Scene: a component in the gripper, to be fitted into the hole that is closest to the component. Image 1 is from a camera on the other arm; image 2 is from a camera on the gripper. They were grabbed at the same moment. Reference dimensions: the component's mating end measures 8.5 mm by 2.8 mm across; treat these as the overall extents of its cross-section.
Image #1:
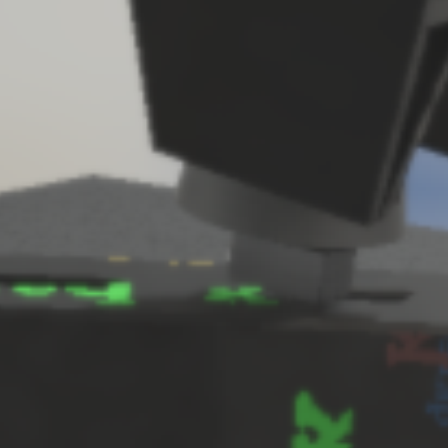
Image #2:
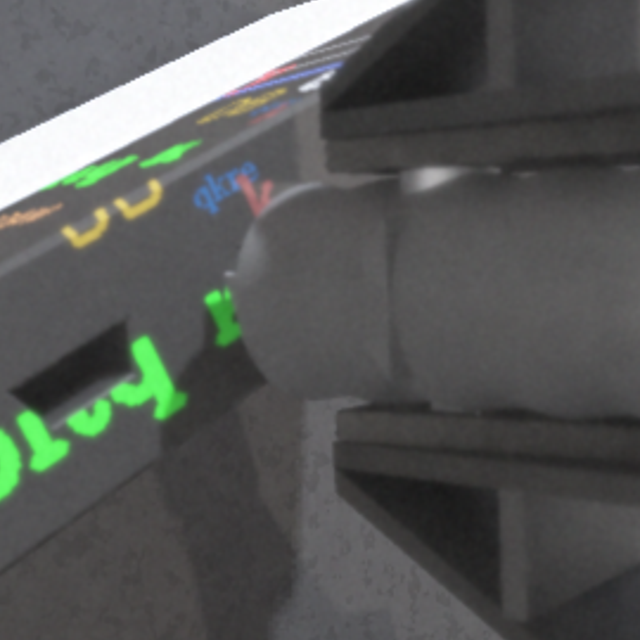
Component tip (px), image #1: (279, 286)
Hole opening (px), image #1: (346, 293)
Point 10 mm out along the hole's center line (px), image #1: (356, 141)
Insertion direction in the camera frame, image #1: [-0.07, 0.99, 0.12]
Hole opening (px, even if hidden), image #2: (296, 240)
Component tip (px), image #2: (267, 292)
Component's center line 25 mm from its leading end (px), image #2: (576, 292)
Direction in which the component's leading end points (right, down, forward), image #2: [-0.77, -0.04, 0.63]
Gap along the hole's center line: 0.7 mm
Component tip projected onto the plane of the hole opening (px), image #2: (261, 293)
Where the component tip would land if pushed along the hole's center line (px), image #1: (278, 297)
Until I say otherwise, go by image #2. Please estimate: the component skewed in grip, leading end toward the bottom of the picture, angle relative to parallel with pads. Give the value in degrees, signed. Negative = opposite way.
0
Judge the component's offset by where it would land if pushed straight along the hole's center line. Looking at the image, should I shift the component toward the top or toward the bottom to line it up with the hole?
Shift it toward the top of the image.
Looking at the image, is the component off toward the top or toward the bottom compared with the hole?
It's off toward the bottom of the image.
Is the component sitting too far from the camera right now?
No
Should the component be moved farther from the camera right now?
Yes
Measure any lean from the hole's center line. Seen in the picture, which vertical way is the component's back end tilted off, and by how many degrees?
Down, 3°
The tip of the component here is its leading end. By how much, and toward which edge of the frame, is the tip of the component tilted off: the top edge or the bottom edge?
3° toward the top edge
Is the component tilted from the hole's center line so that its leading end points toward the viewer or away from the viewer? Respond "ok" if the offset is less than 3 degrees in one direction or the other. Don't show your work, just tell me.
Toward
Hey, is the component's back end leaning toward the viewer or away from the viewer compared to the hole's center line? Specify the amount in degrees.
Away, 6 degrees
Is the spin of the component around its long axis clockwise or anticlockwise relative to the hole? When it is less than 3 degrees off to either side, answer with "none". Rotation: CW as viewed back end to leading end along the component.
Clockwise
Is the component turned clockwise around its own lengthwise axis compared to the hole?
Yes
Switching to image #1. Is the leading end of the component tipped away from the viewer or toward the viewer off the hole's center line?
Away
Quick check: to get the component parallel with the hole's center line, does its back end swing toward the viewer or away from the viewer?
Away
